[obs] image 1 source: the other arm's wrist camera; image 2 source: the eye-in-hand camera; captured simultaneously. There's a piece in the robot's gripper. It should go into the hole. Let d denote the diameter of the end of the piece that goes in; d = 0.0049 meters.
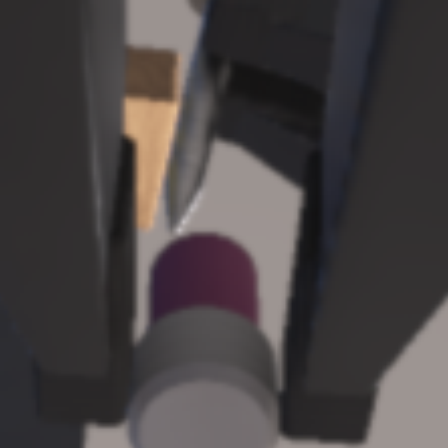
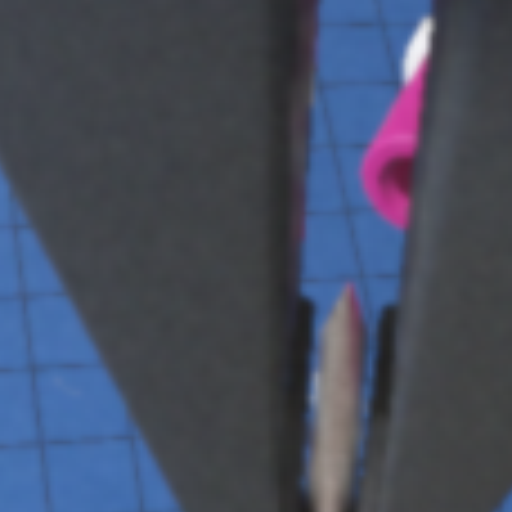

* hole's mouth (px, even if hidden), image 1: (203, 278)
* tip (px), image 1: (172, 233)
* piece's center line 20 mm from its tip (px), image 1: (199, 111)
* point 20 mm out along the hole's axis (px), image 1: (203, 185)
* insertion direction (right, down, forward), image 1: [0.00, 0.70, -0.72]
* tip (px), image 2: (349, 286)
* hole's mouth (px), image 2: (417, 189)
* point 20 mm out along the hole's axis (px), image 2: (342, 329)
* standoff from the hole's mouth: 11.8 mm
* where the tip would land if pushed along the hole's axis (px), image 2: (392, 207)
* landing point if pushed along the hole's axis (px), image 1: (170, 290)
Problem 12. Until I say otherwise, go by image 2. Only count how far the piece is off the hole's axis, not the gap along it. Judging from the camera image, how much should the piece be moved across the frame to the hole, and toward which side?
1.4 mm toward the right
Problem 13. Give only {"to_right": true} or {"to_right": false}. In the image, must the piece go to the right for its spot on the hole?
{"to_right": true}
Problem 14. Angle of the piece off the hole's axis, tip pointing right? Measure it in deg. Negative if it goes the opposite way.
-15
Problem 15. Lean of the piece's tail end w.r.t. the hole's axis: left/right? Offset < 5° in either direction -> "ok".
right
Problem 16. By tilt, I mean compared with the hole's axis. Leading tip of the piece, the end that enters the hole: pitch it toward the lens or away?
Toward the lens
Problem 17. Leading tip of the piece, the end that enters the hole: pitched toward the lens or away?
Away
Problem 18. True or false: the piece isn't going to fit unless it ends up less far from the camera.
True
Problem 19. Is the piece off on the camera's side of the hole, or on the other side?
the other side
